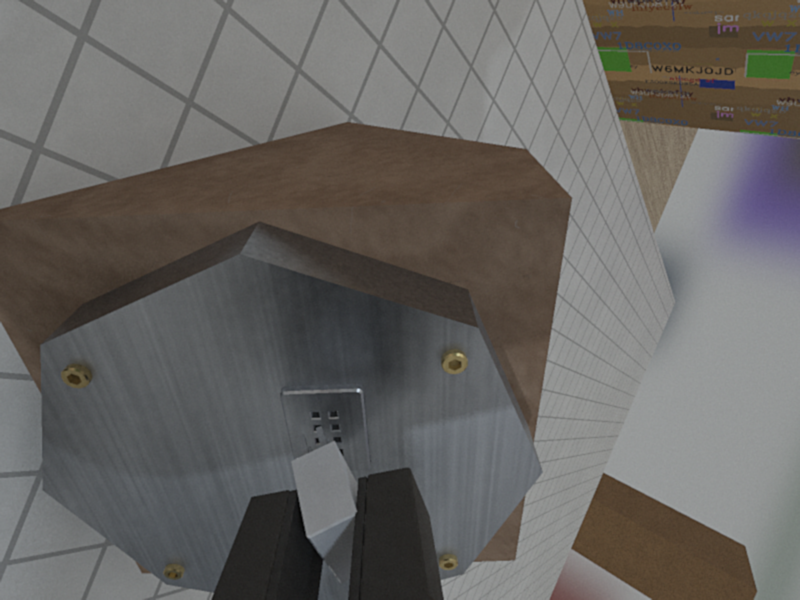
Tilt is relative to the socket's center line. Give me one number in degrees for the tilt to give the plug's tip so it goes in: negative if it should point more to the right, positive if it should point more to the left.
-17.9°
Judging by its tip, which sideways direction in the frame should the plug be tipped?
Right
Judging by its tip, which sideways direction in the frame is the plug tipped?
Left
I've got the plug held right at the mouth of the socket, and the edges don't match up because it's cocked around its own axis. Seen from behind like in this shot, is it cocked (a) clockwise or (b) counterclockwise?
b
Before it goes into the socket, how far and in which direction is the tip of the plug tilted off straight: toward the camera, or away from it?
4.8° away from the camera
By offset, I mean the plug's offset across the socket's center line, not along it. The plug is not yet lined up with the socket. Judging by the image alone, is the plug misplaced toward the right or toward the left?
Toward the left
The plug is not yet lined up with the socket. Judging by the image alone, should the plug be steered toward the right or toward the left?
Toward the right
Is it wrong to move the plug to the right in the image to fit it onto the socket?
No
